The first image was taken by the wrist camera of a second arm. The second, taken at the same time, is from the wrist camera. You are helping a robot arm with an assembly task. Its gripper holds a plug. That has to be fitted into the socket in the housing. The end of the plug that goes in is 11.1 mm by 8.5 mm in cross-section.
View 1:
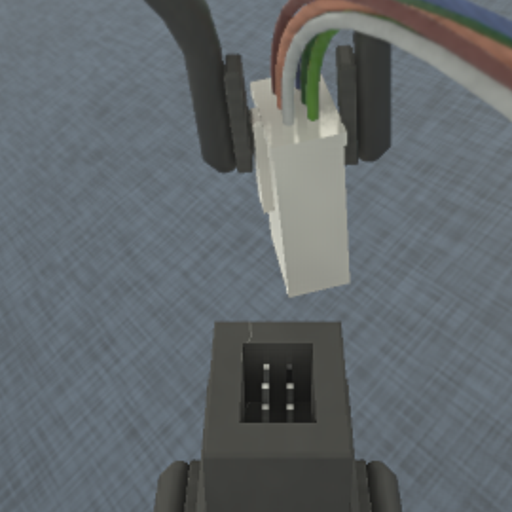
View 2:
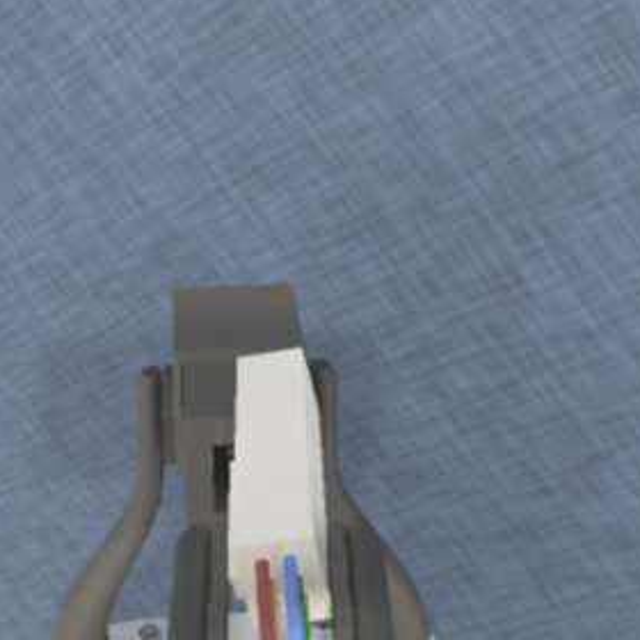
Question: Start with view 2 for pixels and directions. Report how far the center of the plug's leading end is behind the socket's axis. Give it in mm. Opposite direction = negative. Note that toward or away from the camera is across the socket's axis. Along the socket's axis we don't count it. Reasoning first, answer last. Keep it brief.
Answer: View 2: tip at (278, 383), socket at (244, 477)
View 1: tip at (309, 259), socket at (277, 381)
Let g be the gap along the axis, d the offset away from view 2's camera, and s the offset to the right in view 2
s ≈ 6.0 mm
In view 2 it looks -10.8 mm out along the axis: 0.67 g + 0.75 d - 0.02 s = -10.8
In view 1 it looks 15.6 mm out along the axis: 0.63 g - 0.77 d + 0.07 s = 15.6
Solving: g = 3.2 mm, d = -17.1 mm
=> -17.1

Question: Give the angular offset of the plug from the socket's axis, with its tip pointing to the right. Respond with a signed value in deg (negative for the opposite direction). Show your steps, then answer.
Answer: Tip at (278, 383)
20 mm back along its center line: (281, 515)
If it were straight, that would be at (295, 497)
The difference has a component of 15.8 px to the left
At about 8.78 px/mm, that's 15.8 / 8.78 = 1.8 mm
Its tail end leans asin(1.8 / 20) = 5° that way, so its tip points to the right
=> 5

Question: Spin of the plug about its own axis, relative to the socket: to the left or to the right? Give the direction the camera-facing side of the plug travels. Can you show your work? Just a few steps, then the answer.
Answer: Across its tip, its midline runs from (247, 388) to (309, 378)
Matched to the socket, that would run from (246, 383) to (310, 383)
So it's rolled about 12° to the left
=> Left

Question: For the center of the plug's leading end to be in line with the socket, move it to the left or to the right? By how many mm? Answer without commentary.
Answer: 6.0 mm left

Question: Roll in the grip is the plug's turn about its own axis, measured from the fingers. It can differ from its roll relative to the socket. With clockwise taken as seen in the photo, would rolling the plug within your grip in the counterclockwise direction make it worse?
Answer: Yes

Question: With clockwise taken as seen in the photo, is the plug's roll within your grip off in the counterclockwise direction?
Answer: Yes

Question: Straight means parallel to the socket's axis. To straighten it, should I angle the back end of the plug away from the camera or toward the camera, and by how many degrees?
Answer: Toward the camera, 7 degrees

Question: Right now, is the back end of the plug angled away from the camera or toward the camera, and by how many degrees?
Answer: Away from the camera, 7 degrees

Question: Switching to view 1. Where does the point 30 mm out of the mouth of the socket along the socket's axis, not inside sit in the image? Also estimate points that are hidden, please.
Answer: (277, 187)

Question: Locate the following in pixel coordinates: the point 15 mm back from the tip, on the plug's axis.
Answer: (302, 184)

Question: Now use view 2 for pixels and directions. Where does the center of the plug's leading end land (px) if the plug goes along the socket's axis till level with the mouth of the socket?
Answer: (276, 368)

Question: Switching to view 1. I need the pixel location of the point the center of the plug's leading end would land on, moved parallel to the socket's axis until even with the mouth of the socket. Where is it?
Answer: (309, 276)

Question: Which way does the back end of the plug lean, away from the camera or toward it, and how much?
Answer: Toward the camera, 7 degrees.

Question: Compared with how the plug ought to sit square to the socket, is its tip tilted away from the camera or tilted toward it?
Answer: Away from the camera

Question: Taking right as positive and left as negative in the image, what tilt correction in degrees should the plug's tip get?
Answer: -4°

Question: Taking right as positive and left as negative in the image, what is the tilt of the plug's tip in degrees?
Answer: 4°
